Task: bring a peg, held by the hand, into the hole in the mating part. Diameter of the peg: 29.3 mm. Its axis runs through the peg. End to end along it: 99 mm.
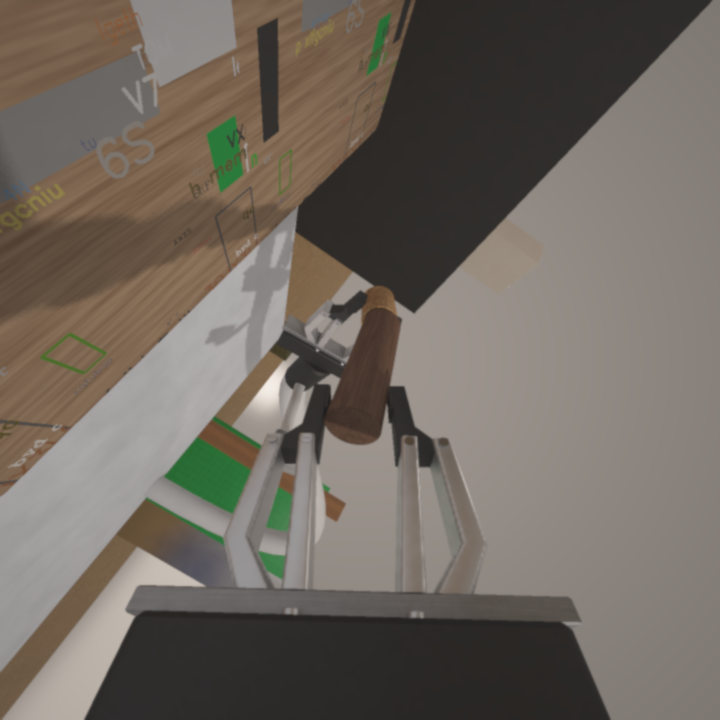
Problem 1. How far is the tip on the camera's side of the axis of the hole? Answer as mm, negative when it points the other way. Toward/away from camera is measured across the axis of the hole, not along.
+10.8

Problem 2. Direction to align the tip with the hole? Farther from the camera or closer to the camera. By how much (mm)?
10.8 mm farther

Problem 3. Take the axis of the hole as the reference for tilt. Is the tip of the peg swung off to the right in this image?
Yes.

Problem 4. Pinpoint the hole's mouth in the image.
(379,322)

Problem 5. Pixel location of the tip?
(381,325)

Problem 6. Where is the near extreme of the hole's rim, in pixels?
(378,307)

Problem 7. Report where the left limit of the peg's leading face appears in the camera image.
(363,325)

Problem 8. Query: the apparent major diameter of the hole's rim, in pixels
34

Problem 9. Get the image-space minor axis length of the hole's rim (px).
29

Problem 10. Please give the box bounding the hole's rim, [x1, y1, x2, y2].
[362, 307, 396, 337]

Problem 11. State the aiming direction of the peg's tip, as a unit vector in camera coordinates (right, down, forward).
[0.21, -0.60, 0.77]

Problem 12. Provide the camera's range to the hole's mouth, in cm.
24.3 cm

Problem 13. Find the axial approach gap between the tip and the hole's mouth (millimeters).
23.4

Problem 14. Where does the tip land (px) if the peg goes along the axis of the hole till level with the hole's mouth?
(380,311)
